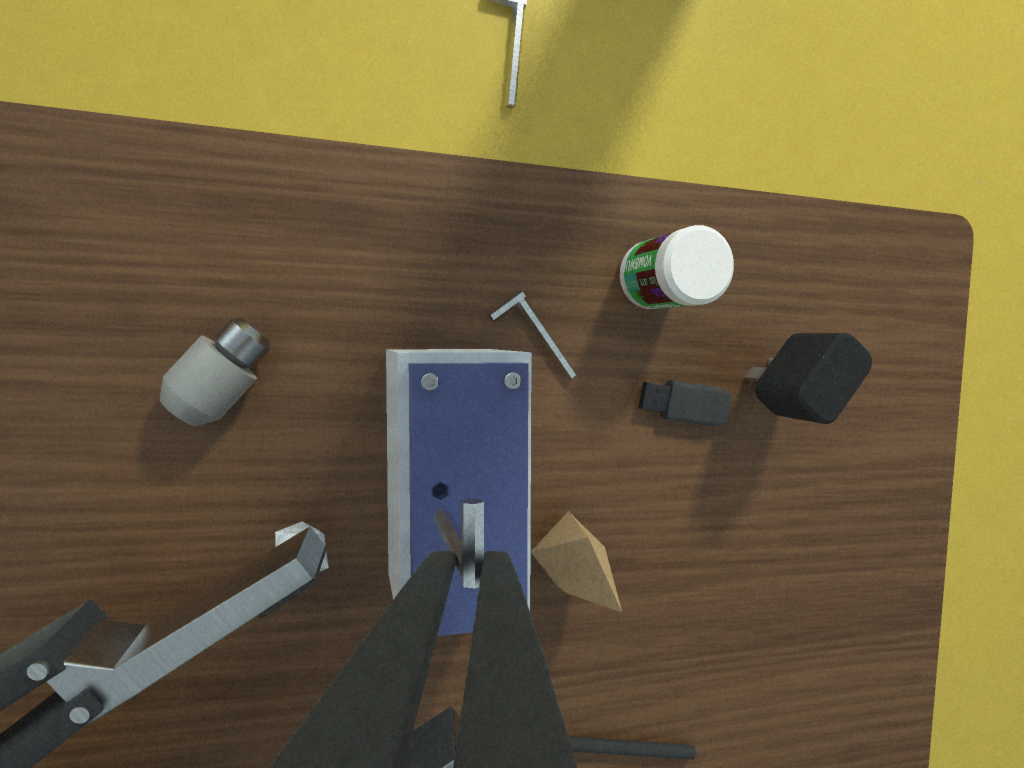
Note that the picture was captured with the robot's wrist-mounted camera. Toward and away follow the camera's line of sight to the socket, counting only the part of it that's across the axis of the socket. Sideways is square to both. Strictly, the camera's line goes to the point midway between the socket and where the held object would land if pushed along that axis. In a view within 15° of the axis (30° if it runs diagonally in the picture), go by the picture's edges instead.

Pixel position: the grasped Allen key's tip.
[442, 516]

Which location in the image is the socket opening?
[440, 491]

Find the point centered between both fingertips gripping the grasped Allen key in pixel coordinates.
[469, 558]

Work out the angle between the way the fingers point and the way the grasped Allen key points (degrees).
15

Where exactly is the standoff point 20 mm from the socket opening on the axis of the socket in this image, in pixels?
[451, 508]

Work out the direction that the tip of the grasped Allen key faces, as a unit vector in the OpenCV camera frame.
[-0.25, -0.07, 0.96]

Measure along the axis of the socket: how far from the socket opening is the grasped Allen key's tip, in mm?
31.4 mm

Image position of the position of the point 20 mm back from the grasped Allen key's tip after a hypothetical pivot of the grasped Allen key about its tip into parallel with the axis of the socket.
[454, 539]

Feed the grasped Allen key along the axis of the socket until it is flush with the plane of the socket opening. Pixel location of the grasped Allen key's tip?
[427, 489]

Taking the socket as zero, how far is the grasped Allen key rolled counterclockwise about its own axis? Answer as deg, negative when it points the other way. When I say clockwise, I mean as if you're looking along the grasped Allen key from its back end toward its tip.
0

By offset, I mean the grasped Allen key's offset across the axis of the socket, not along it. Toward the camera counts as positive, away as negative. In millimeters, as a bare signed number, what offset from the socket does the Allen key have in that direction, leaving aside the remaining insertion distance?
2.8

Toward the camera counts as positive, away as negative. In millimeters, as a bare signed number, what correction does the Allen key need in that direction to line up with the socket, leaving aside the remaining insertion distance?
-2.8

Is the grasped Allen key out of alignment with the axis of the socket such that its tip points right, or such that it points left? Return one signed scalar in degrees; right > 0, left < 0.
0

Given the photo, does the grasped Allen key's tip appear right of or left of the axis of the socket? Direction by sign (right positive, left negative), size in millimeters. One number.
-3.2
